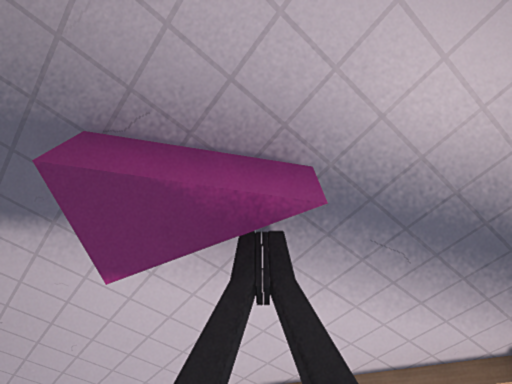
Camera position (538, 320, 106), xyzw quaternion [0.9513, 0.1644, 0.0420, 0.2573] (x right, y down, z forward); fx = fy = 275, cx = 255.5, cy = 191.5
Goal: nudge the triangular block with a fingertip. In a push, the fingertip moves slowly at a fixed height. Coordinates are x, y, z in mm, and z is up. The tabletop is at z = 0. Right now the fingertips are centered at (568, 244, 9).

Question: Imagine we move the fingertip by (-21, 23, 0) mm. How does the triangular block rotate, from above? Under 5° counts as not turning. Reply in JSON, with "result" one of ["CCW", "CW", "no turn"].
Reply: {"result": "CCW"}
